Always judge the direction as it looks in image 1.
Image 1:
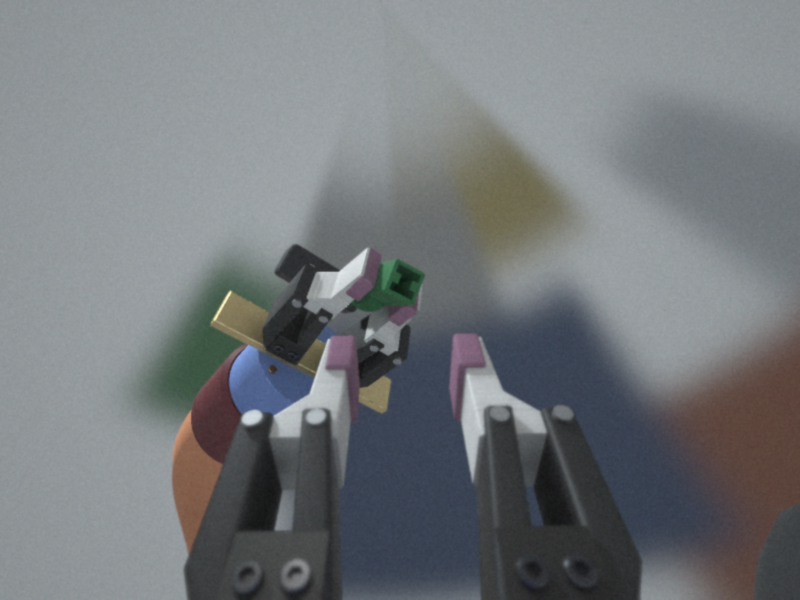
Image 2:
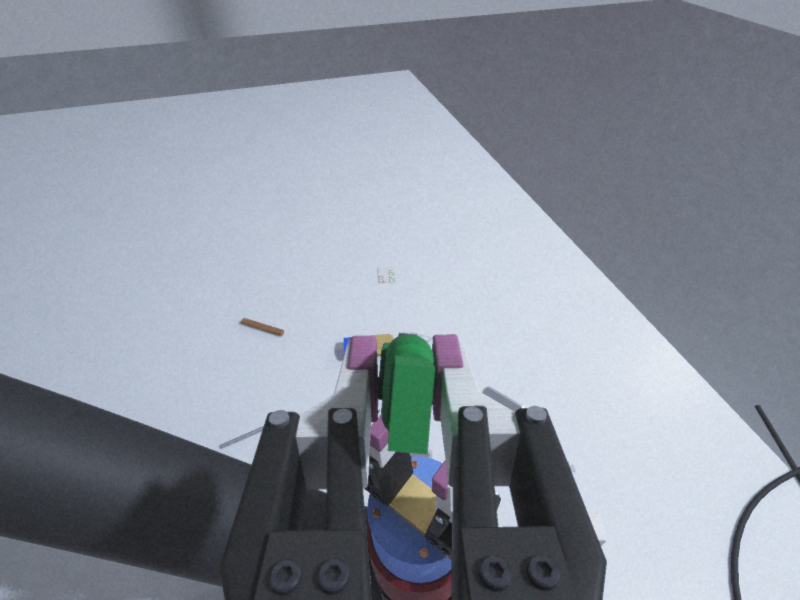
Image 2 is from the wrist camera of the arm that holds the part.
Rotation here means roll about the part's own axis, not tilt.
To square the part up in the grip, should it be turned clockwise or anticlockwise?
clockwise
